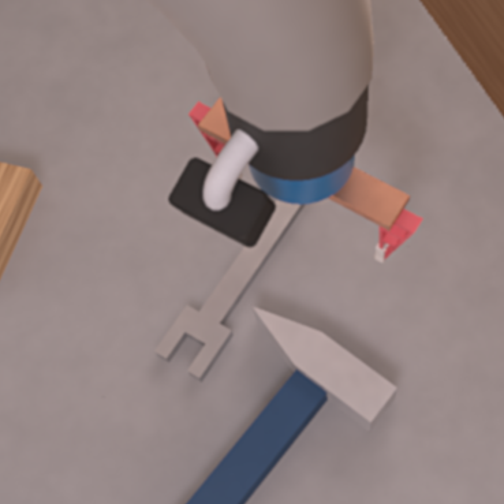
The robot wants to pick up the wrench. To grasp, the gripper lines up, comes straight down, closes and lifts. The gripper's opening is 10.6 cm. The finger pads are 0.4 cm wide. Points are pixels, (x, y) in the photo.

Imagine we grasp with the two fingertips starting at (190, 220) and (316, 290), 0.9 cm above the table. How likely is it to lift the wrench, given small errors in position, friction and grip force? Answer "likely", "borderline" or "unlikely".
borderline
